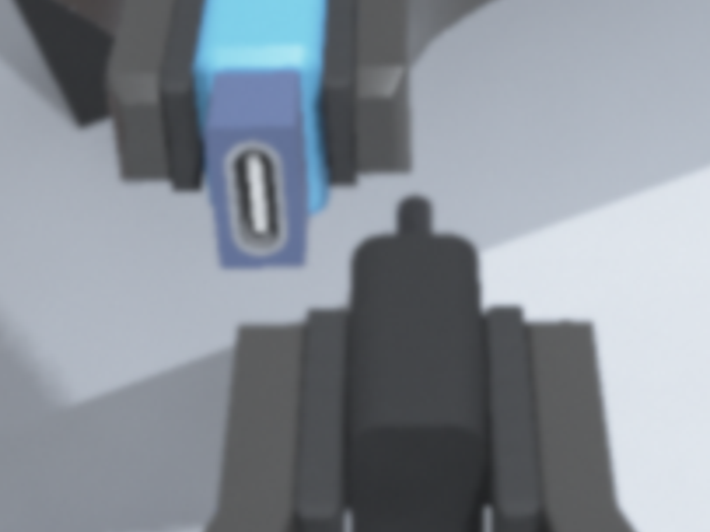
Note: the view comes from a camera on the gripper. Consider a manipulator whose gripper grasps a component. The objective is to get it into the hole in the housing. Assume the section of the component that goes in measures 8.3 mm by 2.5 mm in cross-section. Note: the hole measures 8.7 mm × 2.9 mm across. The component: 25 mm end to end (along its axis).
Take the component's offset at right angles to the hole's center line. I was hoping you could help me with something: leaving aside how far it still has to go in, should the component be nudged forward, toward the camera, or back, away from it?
back
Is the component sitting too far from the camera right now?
No
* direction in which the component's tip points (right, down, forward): [-0.03, -0.57, 0.82]
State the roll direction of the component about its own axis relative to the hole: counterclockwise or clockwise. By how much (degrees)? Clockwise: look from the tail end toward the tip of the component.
clockwise, 1.3 degrees
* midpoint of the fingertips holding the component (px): (416, 365)
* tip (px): (415, 244)
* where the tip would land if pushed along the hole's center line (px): (414, 154)
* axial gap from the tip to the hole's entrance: 11.4 mm
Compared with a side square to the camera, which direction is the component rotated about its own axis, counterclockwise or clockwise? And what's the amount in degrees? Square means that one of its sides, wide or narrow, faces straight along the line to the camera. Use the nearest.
counterclockwise, 0.1 degrees
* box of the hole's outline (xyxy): [232, 148, 279, 248]
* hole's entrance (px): (256, 199)
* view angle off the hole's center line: 33.4 degrees
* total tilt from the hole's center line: 0.7 degrees
